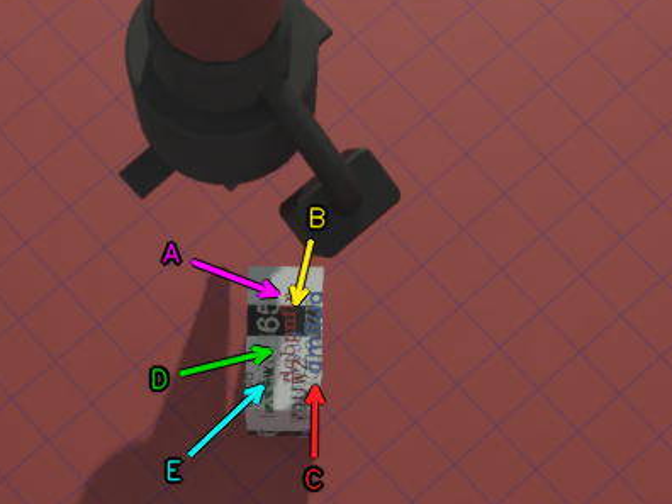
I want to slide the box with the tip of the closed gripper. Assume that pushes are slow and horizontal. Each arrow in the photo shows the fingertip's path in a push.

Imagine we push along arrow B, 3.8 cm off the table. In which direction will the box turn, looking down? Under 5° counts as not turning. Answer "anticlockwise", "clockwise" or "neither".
neither
